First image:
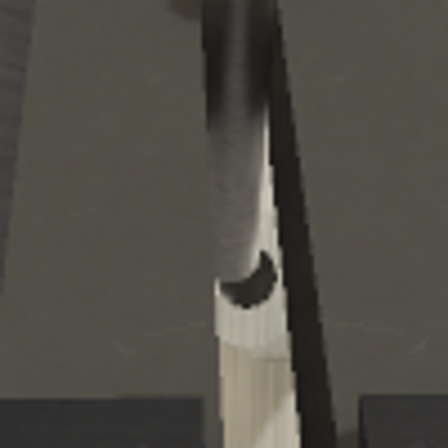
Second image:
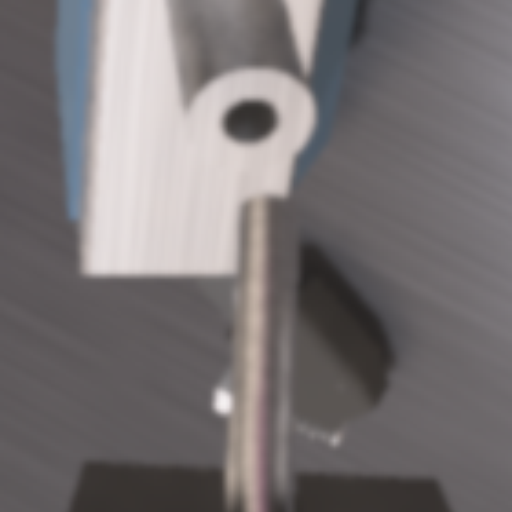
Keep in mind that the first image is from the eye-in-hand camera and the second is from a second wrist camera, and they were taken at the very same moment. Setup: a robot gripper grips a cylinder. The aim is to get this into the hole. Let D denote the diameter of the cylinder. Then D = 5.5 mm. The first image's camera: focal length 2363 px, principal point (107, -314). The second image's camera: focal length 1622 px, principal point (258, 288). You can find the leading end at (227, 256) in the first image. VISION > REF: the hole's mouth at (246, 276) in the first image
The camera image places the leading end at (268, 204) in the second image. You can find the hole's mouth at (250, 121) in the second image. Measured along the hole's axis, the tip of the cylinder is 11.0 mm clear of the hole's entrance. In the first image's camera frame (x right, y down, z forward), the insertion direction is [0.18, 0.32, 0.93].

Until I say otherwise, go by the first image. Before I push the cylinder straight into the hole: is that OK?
No. Swing the cylinder's back end 8.3 degrees left and 16.3 degrees down in the image, pivoting on its leading end. Move the cylinder 1 mm down in the image. Then slide it straight in.
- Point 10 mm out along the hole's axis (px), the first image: (232, 266)
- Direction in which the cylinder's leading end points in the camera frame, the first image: [0.03, 0.58, 0.82]
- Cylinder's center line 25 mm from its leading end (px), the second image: (260, 457)
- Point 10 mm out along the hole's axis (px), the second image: (265, 190)
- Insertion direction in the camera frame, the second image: [-0.14, -0.70, 0.70]
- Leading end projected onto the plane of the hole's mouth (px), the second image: (252, 128)
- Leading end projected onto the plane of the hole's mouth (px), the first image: (243, 267)
